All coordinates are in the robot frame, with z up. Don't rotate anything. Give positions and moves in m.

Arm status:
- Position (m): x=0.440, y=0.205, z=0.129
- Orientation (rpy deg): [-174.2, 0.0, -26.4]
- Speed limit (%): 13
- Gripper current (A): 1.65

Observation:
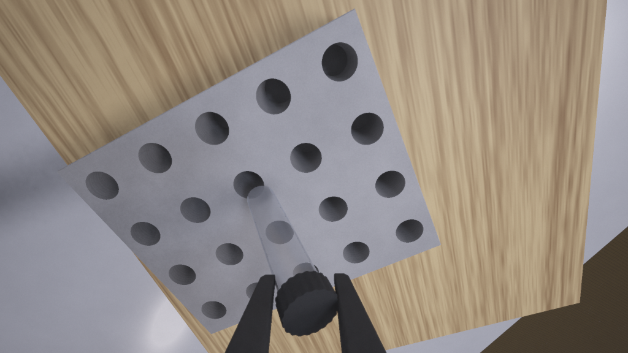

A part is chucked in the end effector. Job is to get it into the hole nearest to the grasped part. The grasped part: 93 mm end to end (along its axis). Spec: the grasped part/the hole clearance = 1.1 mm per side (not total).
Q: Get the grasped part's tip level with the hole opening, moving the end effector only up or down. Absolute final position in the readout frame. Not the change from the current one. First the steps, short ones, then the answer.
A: Now at x=0.440, y=0.205, z=0.129
Move by x=0.000, y=0.000, z=-0.007
x: 0.440 + 0.000 = 0.440
y: 0.205 + 0.000 = 0.205
z: 0.129 - 0.007 = 0.122
So: x=0.440, y=0.205, z=0.122

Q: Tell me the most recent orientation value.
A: [-174.2, 0.0, -26.4]
